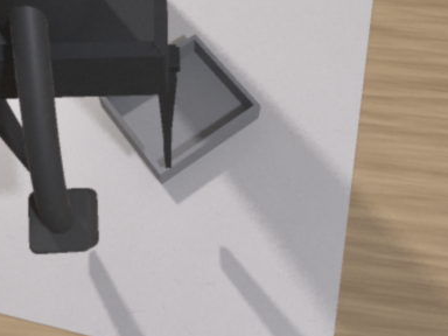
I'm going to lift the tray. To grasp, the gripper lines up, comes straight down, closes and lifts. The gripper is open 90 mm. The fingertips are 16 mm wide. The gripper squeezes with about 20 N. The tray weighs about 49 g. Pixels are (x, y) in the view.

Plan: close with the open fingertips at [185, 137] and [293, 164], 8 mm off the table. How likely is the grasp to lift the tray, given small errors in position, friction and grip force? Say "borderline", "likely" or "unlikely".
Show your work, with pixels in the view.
Way in: clear.
The fingers overlap it by 14 mm from their tips.
Width at the pads: 13 mm
Once gripped, the pads press on it head-on.
Weight: about 49 g
Center of mass: [179, 108], 43 mm horizontally from the middle of where it's gripped
The pads can hold that.
Answer: likely
